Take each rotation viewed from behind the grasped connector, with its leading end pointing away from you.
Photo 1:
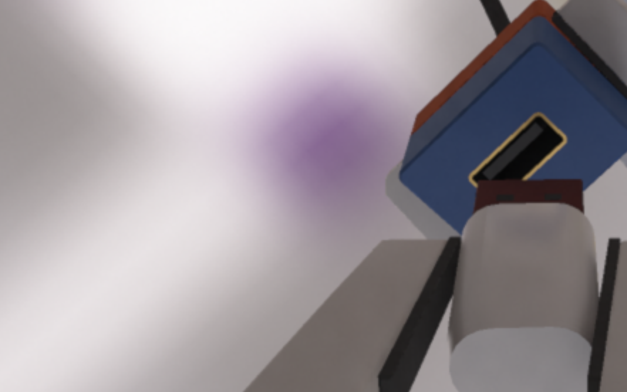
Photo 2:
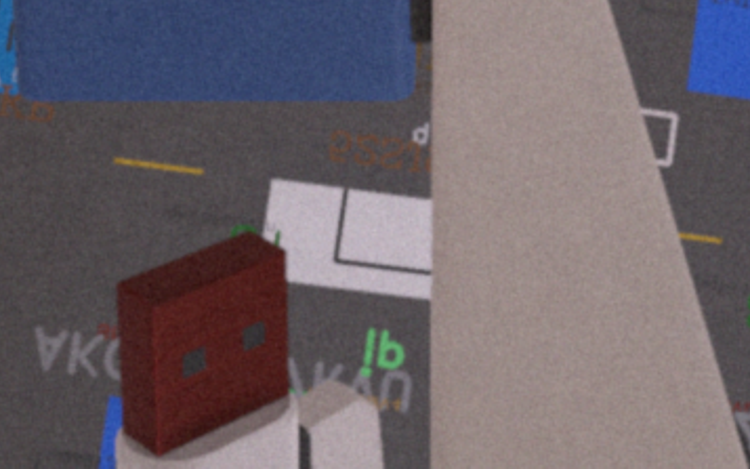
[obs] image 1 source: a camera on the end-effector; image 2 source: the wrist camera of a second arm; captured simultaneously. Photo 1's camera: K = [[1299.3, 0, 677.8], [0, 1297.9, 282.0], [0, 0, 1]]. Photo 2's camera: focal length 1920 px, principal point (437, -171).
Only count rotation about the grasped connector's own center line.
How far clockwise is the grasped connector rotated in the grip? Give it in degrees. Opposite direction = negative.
0

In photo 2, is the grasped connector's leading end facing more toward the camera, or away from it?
Toward
